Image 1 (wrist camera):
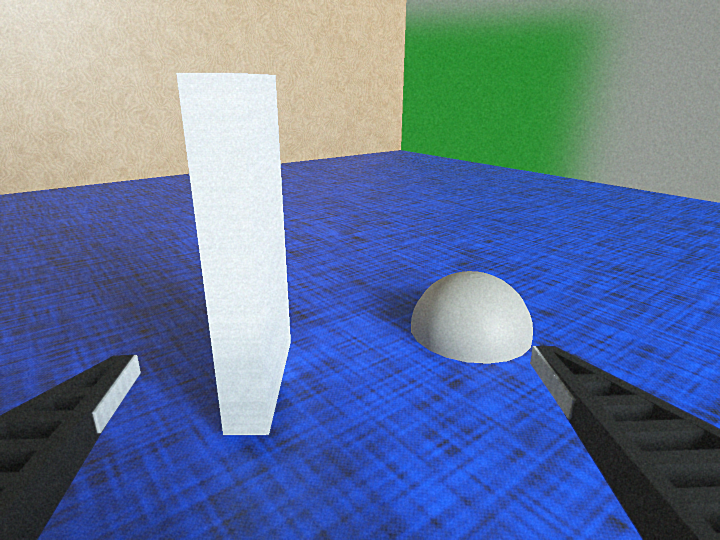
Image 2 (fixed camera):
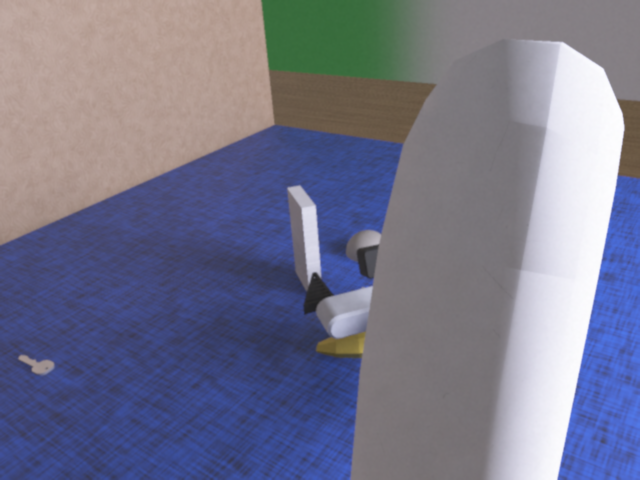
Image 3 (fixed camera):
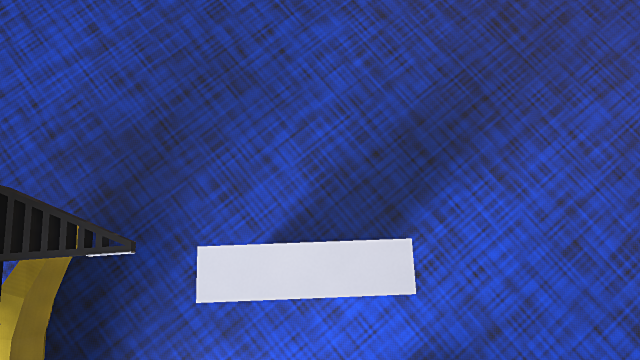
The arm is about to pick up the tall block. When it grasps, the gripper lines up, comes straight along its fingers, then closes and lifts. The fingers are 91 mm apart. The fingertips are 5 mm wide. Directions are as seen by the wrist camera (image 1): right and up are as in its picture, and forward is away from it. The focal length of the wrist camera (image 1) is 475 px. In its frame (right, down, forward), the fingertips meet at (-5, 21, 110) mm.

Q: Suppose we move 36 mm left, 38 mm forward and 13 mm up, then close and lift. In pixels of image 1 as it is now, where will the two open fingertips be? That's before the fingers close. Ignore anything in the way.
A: (78, 295) and (372, 290)

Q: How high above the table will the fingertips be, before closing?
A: 60 mm

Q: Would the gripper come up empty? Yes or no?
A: Yes
